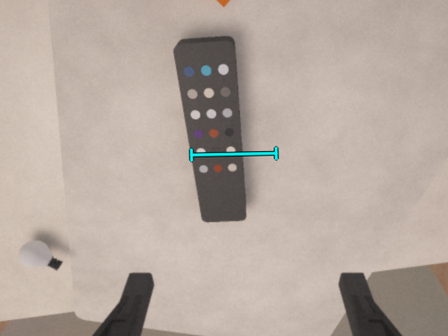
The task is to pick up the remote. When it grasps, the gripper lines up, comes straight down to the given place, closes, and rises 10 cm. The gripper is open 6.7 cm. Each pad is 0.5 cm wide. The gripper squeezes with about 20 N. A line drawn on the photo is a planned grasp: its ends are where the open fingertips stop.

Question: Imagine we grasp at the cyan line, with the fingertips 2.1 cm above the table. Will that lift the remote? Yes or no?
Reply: No
